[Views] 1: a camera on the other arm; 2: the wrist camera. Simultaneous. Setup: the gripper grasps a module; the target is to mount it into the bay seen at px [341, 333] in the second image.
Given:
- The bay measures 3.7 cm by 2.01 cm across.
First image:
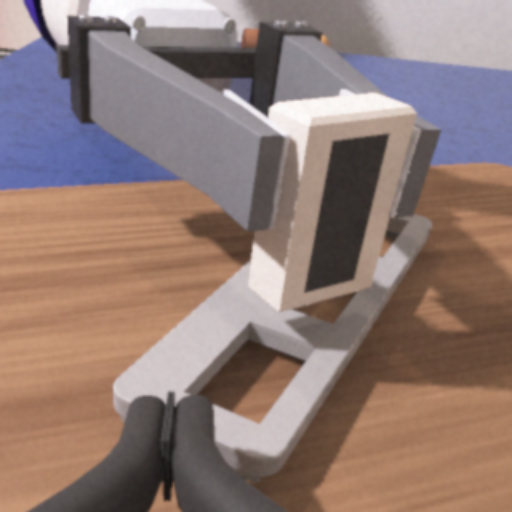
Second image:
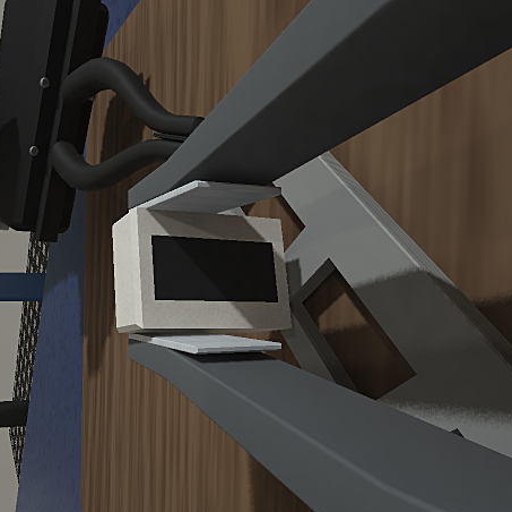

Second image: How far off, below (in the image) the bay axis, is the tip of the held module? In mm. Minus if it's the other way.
-16

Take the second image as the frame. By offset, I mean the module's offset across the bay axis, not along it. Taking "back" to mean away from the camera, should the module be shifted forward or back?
forward

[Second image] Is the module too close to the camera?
No.

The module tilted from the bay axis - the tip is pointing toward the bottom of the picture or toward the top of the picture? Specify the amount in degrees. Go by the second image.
down, 1°

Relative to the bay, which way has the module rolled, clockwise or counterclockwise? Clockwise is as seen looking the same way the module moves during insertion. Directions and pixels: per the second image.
clockwise

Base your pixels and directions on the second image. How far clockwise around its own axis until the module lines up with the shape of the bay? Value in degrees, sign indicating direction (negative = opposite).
-31

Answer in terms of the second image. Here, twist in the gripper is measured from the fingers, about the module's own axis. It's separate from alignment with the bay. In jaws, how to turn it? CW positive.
+9°

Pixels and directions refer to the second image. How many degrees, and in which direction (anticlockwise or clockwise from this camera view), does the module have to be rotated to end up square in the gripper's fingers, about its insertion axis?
9°, clockwise
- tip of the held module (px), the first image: [309, 290]
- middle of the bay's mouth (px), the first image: [323, 286]
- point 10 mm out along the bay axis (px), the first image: [329, 257]
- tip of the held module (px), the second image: [271, 277]
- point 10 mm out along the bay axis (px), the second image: [311, 333]
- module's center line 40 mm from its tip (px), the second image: [149, 273]
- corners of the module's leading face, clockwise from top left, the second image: [253, 236], [281, 225], [291, 324], [261, 327]
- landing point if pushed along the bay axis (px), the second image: [297, 278]
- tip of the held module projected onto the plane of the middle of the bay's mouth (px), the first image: [303, 319]
